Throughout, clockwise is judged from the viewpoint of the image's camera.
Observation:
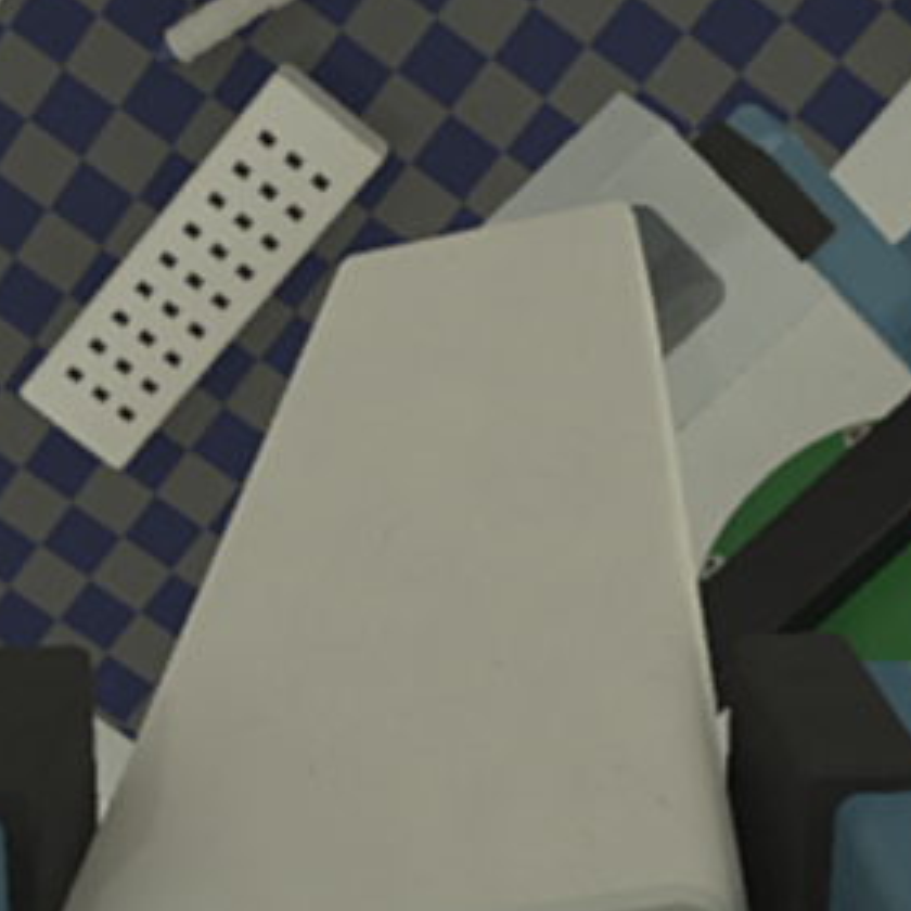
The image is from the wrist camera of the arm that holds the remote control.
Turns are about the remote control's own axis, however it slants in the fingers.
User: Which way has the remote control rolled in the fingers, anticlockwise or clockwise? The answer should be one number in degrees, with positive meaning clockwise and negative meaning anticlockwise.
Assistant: -14
